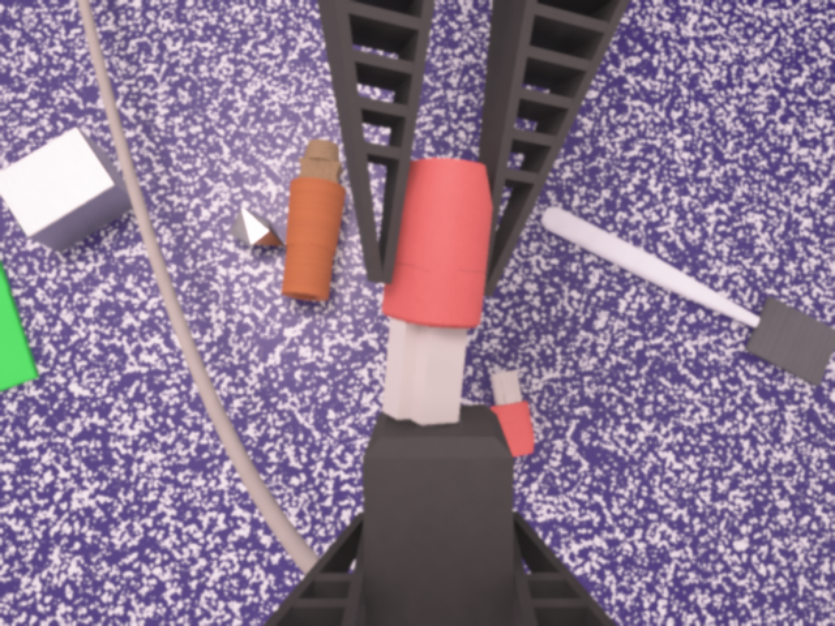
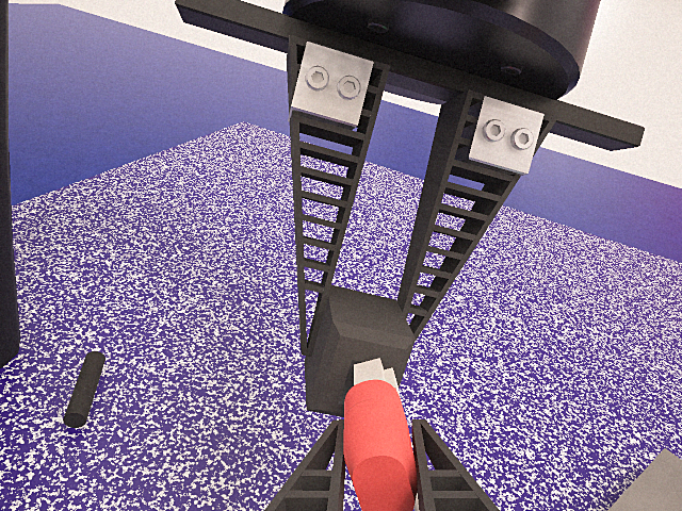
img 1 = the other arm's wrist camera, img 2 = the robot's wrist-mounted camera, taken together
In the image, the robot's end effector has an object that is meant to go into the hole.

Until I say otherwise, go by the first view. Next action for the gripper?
Tilt the object's tail end 6° left, pivoting on its tip. Roll it 32° clockwise, as seen from its tail end. Shift the object 2.8 mm right and 2.0 mm away from the camera. Then push it straight in.

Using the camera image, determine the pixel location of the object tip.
(420, 414)

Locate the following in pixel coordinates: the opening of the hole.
(438, 417)

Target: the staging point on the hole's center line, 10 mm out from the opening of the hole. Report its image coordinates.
(437, 355)

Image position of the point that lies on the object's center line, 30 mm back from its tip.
(438, 223)

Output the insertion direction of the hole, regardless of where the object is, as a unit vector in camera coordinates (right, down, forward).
[0.01, 1.00, 0.08]

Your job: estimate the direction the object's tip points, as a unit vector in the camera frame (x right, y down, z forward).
[-0.09, 0.99, 0.10]

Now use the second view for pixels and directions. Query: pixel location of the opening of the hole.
(359, 384)

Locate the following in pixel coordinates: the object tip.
(373, 381)

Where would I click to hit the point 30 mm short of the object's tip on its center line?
(380, 458)

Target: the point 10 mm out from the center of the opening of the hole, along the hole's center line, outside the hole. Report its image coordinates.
(364, 407)

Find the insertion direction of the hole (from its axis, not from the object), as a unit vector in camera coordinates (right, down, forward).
[-0.10, -0.29, 0.95]

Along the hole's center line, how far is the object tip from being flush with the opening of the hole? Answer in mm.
0.9 mm

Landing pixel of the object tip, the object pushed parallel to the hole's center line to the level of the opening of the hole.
(372, 380)

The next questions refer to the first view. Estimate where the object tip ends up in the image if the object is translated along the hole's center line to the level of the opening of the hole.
(420, 420)

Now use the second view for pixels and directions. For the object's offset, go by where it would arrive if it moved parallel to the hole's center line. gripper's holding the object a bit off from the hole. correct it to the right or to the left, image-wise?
to the left

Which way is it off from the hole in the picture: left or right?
Right
